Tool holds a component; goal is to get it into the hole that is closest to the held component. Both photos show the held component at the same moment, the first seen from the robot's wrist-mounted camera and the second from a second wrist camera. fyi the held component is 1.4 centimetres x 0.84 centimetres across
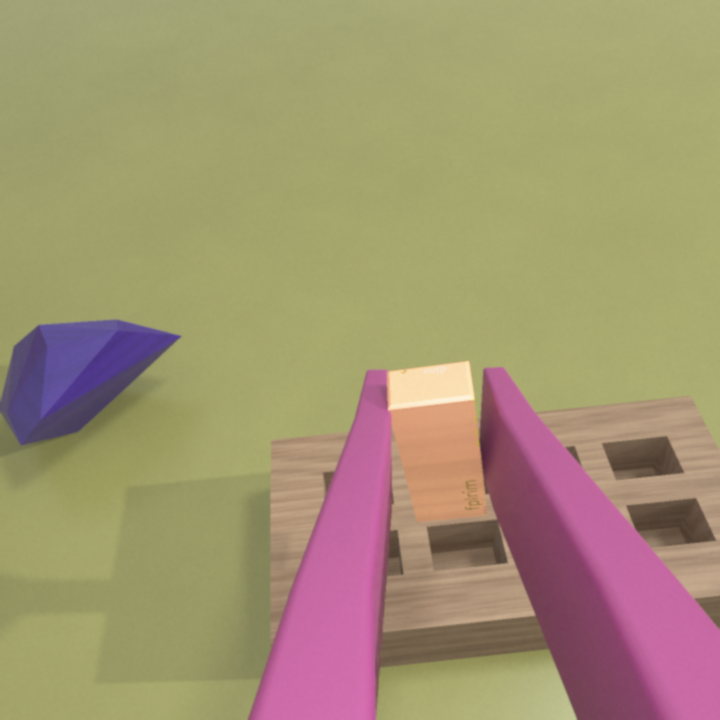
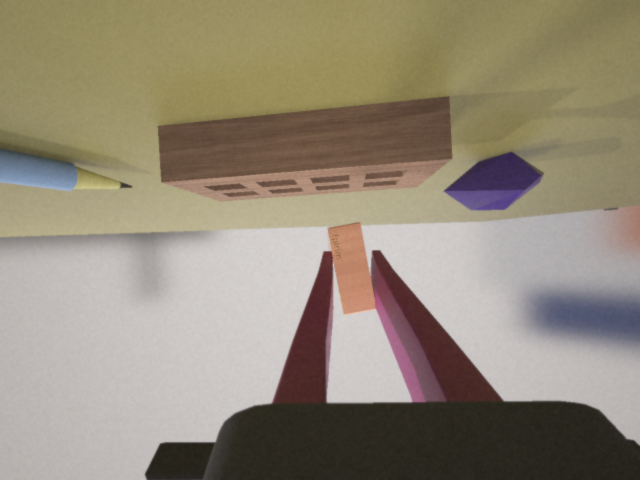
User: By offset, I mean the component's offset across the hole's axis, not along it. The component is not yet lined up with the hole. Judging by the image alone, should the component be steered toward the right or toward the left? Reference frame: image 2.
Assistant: Toward the left
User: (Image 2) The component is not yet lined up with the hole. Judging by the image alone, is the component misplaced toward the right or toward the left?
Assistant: Toward the right
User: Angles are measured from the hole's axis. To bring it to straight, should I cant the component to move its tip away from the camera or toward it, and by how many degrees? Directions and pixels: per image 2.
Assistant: Tip away from the camera, 2.0°
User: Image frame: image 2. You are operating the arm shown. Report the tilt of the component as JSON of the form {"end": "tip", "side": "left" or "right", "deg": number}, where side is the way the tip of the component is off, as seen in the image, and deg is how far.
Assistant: {"end": "tip", "side": "left", "deg": 7.4}
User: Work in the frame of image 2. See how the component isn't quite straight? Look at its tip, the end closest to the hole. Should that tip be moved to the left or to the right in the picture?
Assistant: Right
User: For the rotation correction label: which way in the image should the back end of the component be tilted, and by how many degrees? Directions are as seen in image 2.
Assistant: Left, 7.4°
